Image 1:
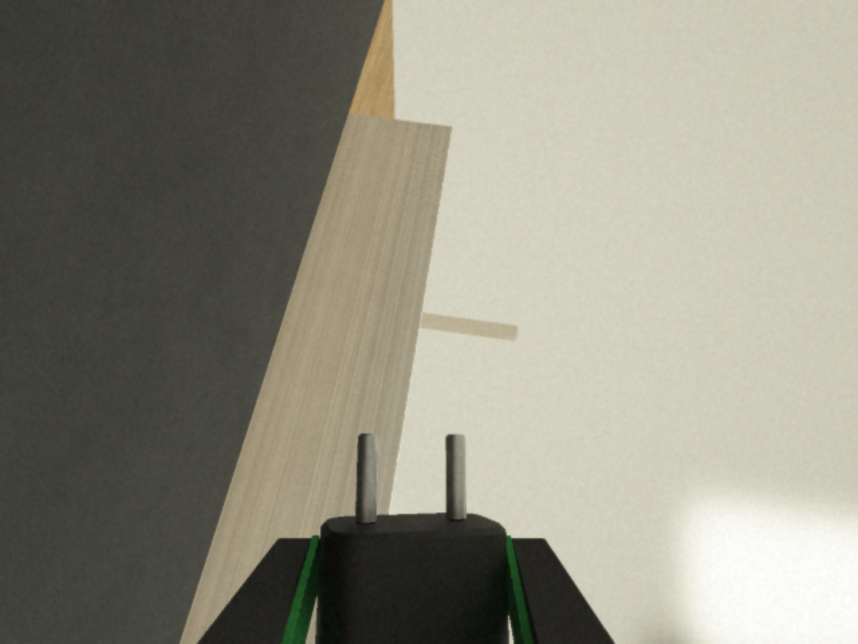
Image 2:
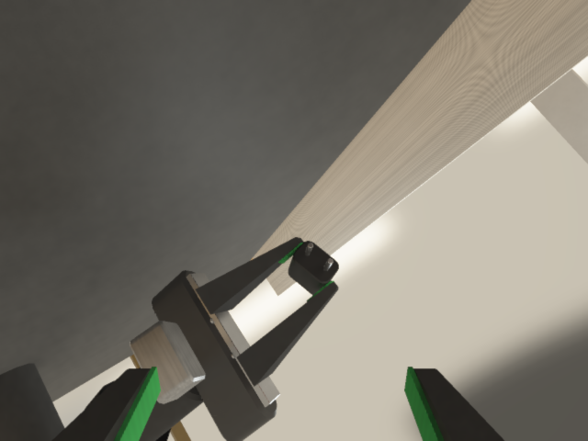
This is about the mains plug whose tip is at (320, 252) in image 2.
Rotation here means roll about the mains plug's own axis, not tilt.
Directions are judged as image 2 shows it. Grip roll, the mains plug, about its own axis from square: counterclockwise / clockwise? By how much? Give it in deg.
Counterclockwise, 15.1°
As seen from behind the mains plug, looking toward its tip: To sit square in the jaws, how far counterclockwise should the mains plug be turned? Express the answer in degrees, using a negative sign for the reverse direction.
+15.1
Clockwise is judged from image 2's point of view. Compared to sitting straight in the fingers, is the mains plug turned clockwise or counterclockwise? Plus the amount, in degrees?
Counterclockwise, 15.1°
